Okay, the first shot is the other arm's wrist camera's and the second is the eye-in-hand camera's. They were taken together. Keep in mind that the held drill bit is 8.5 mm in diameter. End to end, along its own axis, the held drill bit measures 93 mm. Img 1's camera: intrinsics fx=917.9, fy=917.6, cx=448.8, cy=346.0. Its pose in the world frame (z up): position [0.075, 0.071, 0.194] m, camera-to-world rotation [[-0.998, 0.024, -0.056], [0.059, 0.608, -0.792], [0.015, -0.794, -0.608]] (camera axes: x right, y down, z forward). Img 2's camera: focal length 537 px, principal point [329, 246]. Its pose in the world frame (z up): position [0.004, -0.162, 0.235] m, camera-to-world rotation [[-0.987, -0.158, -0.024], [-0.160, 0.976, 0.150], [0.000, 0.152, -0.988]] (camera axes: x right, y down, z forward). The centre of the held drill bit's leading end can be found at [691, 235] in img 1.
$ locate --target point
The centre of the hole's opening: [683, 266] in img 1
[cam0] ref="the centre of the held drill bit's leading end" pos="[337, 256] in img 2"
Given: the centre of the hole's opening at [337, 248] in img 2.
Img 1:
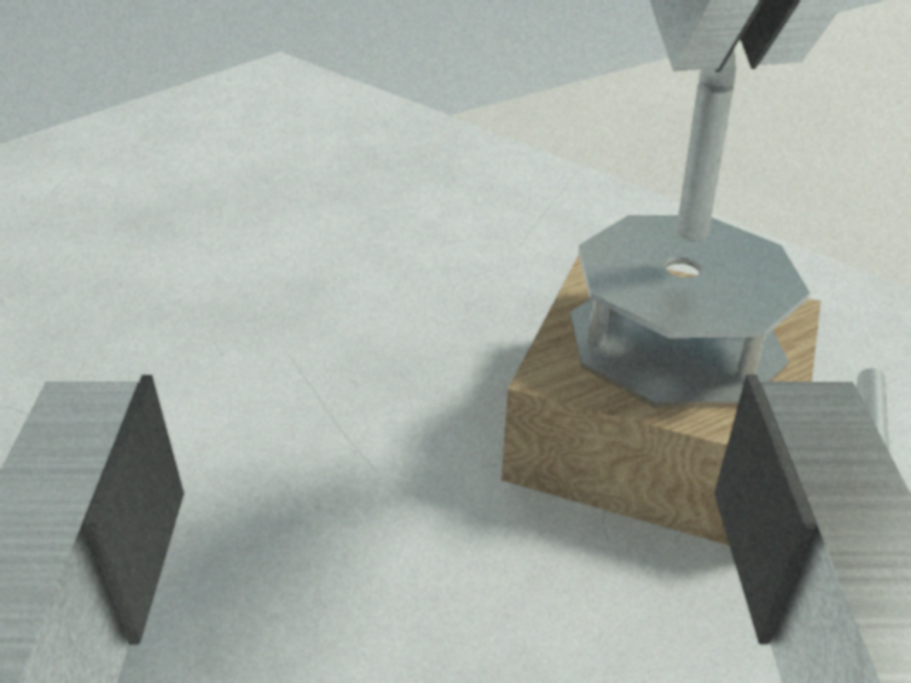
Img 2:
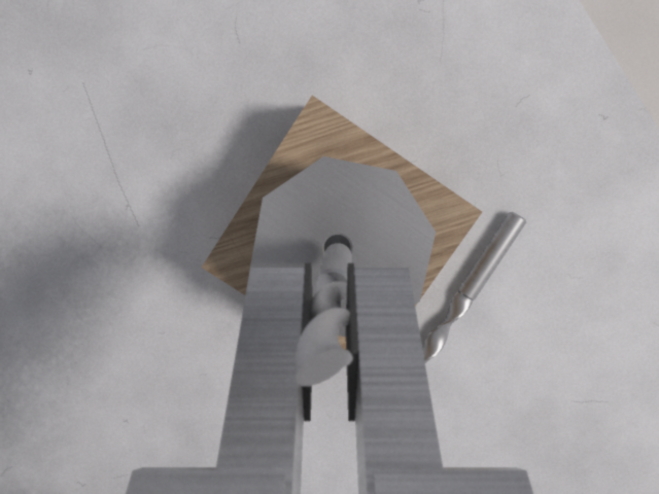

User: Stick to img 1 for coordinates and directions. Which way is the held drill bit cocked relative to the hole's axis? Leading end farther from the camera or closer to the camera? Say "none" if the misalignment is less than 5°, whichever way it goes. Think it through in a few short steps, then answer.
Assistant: If it were straight, the held drill bit would be seen about 61° from end-on
It's seen about 60° from end-on
Its rear end leans 61 - 60 = 1° closer to the camera, so its leading end points farther from the camera
Answer: none
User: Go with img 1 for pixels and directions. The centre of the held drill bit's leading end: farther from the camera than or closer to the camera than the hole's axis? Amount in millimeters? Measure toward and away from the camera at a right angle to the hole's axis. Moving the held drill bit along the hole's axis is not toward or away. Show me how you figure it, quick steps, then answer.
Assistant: Leading end at [691, 235], hole at [683, 266]
Gap along the axis ≈ 10.5 mm
Pushed straight in, it lands at [684, 268]
Its miss has a component of 1.6 px closer to the camera
Scale that way ≈ 1.93 px/mm
Offset = 1.6 / 1.93 = 0.8 mm
Answer: closer, 0.8 mm
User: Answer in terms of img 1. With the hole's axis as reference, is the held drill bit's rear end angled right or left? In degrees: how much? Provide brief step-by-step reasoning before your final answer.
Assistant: Leading end at [691, 235]
30 mm back along its center line: [708, 128]
If it were straight, that would be at [713, 128]
The difference has a component of 4.4 px left
At about 4.22 px/mm, that's 4.4 / 4.22 = 1.0 mm
Its rear end leans asin(1.0 / 30) = 2° that way, so its leading end points right
Answer: left, 2°
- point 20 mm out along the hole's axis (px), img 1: [696, 201]
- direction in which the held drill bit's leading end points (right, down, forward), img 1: [0.02, 0.79, 0.61]
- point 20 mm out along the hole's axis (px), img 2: [338, 258]
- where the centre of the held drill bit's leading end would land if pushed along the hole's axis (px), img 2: [337, 251]
